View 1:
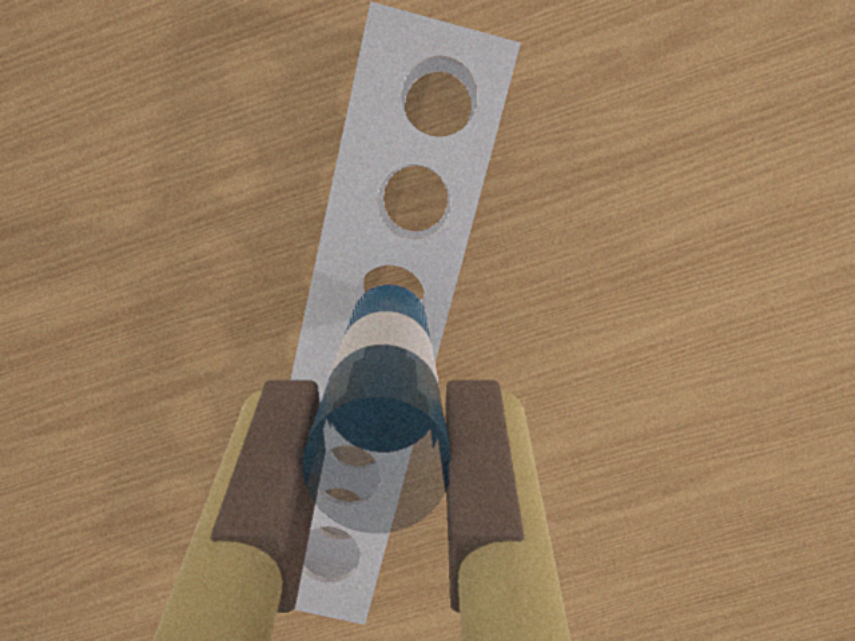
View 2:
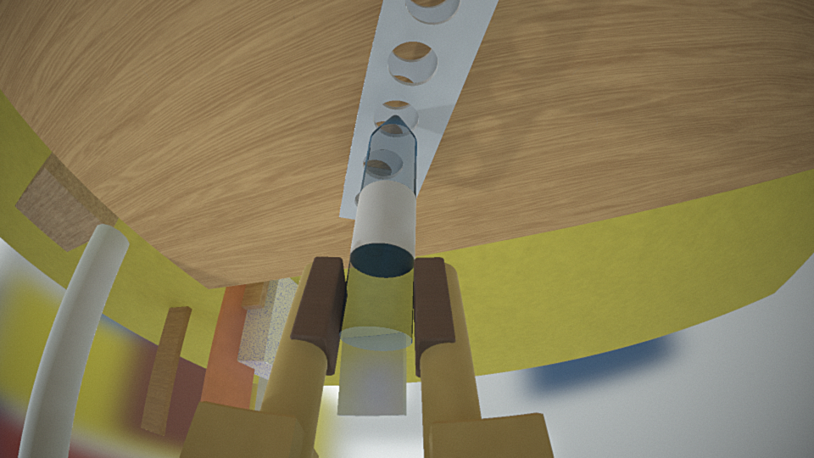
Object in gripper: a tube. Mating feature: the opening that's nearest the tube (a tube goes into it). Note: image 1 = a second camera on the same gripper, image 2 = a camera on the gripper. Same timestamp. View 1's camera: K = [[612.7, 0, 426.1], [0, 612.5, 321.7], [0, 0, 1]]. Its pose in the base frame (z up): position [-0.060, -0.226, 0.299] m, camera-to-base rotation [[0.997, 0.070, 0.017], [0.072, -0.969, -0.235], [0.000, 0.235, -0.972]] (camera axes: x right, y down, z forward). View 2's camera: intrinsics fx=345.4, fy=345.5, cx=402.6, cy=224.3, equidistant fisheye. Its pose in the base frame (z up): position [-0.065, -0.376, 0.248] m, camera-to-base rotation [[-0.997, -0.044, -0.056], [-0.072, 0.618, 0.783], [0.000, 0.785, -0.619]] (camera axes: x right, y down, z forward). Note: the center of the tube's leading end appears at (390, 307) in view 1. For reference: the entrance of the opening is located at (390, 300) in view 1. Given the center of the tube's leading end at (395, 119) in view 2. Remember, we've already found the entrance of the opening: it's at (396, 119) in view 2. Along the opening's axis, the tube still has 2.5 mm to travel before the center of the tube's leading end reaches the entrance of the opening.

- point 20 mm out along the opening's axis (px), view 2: (395, 142)
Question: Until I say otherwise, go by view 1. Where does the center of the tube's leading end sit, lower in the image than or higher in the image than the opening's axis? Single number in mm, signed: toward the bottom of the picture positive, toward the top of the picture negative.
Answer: 1.8
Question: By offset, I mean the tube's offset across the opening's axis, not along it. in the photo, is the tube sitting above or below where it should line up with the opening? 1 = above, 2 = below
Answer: 2
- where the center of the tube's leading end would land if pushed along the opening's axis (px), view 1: (390, 305)
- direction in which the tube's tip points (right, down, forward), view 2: [0.04, -0.78, 0.62]
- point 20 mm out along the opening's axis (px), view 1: (386, 313)
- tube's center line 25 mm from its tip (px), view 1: (388, 324)
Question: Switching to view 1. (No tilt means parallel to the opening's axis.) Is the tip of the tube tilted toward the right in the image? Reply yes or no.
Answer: no
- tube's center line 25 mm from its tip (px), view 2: (392, 148)
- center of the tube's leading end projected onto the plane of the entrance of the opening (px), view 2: (395, 116)
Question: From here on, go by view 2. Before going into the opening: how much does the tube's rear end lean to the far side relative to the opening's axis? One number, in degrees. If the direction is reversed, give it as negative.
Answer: 0
